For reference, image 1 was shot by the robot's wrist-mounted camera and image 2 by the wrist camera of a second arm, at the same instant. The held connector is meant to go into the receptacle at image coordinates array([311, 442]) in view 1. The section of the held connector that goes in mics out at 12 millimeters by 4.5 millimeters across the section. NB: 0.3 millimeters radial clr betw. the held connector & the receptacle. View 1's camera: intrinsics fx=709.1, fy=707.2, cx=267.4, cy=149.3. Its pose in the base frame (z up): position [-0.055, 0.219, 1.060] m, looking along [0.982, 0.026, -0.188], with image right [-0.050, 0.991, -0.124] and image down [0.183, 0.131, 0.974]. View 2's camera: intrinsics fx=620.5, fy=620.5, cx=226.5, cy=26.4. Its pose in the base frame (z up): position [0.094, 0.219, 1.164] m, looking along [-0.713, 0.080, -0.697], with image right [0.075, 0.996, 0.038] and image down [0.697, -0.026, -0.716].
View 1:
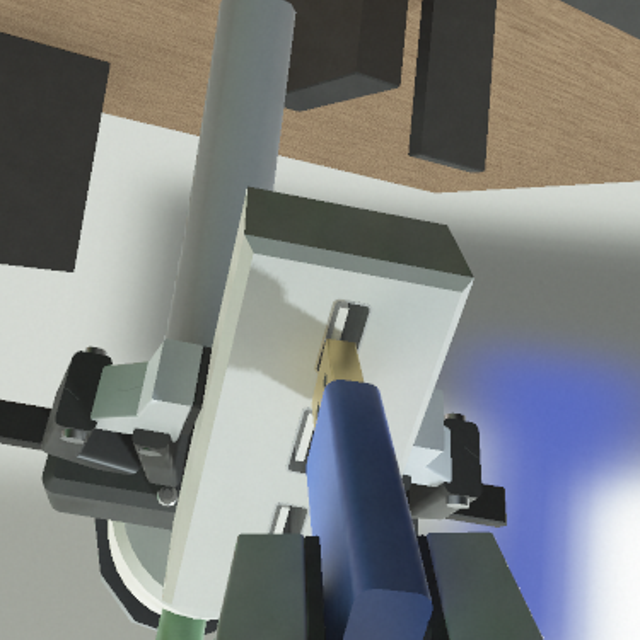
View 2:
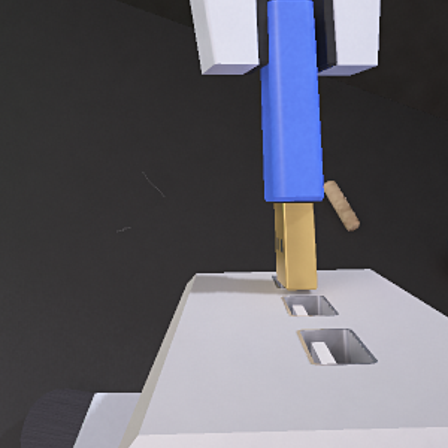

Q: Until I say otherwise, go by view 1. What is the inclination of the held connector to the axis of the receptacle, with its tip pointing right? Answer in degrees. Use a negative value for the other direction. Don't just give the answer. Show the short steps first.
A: Tip at (333, 373)
30 mm back along its center line: (360, 543)
If it were straight, that would be at (355, 550)
The difference has a component of 5.6 px right
At about 9.08 px/mm, that's 5.6 / 9.08 = 0.6 mm
Its tail end leans asin(0.6 / 30) = 1° that way, so its tip points left
Answer: -1

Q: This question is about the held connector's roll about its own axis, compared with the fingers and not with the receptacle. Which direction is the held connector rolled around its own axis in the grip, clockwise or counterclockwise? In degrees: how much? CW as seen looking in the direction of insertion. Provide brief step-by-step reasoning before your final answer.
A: Across its tip, its midline runs from (318, 371) to (347, 375)
Square in the fingers, that would run from (318, 373) to (348, 372)
So it's rolled about 11° clockwise
Answer: Clockwise, 11 deg

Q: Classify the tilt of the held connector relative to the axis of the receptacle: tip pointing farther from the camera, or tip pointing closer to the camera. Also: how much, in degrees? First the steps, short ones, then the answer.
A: Tip at (333, 373)
30 mm back along its center line: (360, 543)
If it were straight, that would be at (355, 550)
The difference has a component of 5.7 px closer to the camera
At about 6.61 px/mm, that's 5.7 / 6.61 = 0.9 mm
Its tail end leans asin(0.9 / 30) = 2° that way, so its tip points farther from the camera
Answer: Farther, 2 deg

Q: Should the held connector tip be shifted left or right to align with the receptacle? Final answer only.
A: Left

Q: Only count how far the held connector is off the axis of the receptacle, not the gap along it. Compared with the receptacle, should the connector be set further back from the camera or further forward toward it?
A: Further back

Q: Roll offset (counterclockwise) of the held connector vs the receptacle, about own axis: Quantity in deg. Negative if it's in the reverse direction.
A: 2
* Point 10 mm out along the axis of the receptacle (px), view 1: (315, 494)
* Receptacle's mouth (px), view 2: (307, 305)
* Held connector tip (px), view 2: (296, 284)
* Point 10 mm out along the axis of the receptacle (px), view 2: (303, 223)
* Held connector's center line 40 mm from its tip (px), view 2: (285, 27)
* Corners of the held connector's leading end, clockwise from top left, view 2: (276, 280), (304, 279), (318, 289), (286, 290)
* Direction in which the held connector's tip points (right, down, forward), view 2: [0.01, 0.96, -0.28]
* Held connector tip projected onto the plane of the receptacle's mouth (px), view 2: (296, 287)
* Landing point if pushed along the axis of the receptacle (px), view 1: (332, 371)
